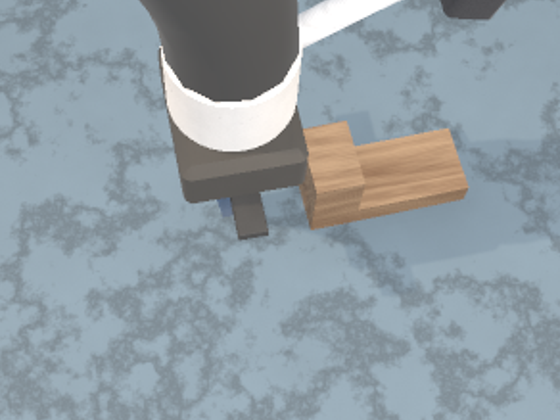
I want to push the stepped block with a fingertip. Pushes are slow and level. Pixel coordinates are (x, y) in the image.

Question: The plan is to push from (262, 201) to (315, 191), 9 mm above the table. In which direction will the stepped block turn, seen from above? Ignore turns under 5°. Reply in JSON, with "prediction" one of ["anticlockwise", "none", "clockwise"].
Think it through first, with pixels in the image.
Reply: In the image, it goes mostly right.
The center of mass is at (361, 175). Projected to the push's height, it's at (359, 182).
The push's line passes through the center of mass.
Pushing right, through the center of mass, slides it with almost no turn.
Answer: {"prediction": "none"}
